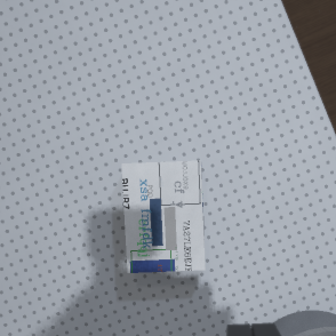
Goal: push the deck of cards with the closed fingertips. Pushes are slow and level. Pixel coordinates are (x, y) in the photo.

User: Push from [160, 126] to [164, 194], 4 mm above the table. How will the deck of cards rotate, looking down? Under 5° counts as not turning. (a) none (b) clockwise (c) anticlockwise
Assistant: a
